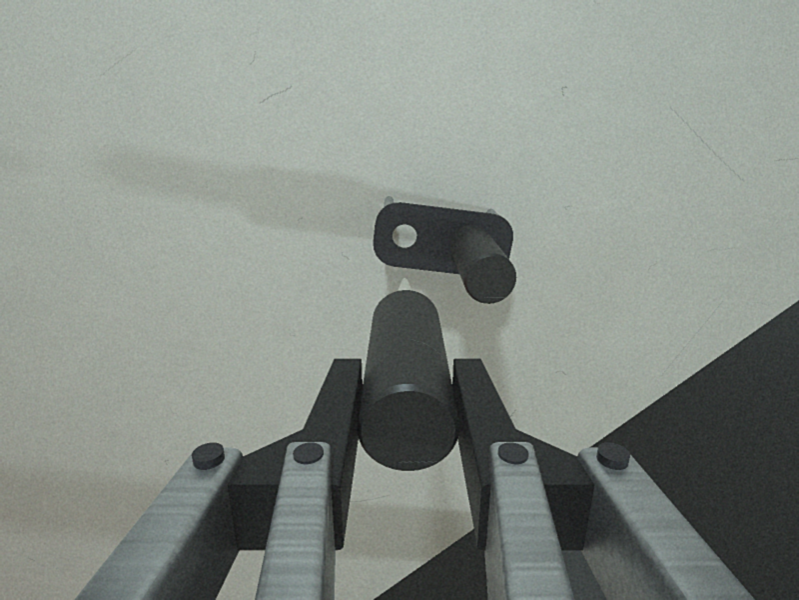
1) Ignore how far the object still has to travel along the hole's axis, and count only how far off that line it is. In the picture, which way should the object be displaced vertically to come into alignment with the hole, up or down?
Up

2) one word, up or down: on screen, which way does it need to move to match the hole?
up

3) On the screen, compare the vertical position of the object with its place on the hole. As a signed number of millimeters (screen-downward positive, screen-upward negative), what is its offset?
+4 mm
